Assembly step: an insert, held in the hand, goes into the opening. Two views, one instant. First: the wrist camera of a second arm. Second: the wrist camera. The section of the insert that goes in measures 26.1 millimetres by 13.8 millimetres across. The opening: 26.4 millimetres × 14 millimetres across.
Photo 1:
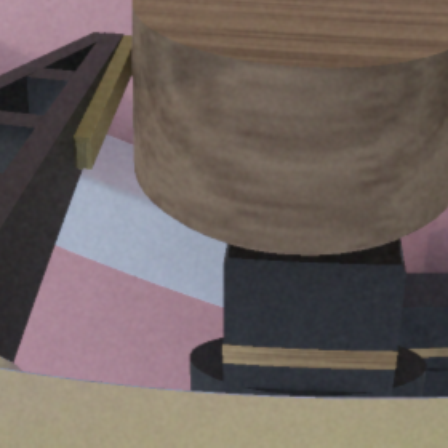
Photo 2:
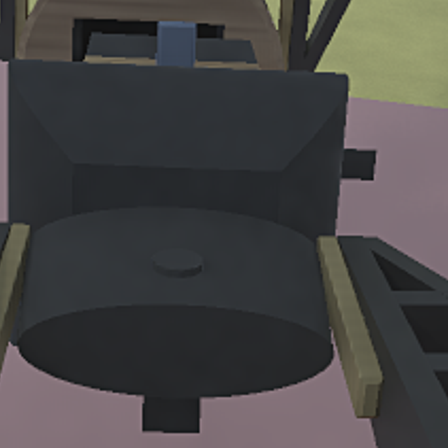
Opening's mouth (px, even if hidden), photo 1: (292, 181)
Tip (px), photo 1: (315, 238)
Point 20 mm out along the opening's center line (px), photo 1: (286, 291)
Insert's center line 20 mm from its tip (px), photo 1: (309, 339)
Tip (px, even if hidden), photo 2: (169, 74)
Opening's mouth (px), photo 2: (147, 60)
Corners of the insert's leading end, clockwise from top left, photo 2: (95, 33), (245, 40), (241, 115), (93, 109)
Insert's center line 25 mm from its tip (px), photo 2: (170, 121)
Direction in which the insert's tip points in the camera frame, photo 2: [-0.08, -0.23, 0.97]
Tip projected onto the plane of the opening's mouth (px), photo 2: (169, 60)
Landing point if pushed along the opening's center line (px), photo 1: (318, 183)
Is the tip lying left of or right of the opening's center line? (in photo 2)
Right
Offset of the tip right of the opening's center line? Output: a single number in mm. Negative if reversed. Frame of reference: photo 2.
+4
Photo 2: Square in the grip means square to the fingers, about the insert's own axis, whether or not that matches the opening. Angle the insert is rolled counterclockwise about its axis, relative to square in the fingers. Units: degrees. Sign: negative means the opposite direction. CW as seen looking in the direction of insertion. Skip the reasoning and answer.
0
